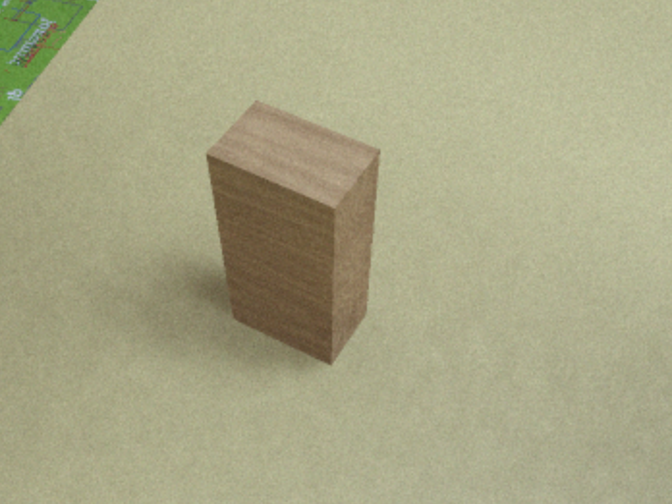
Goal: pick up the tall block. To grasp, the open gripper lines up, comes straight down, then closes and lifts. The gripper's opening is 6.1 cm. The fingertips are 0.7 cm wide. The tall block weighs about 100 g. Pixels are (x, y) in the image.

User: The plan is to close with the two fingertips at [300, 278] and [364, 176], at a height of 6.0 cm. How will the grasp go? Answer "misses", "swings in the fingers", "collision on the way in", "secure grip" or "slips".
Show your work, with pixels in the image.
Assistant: Way in: clear.
The fingers overlap it by 3.7 cm from their tips.
Width at the pads: 3.3 cm
Once gripped, the pads press on it head-on.
Weight: about 100 g
Center of mass: [297, 245], 1.4 cm horizontally from the middle of where it's gripped
The pads can hold that.
Answer: secure grip
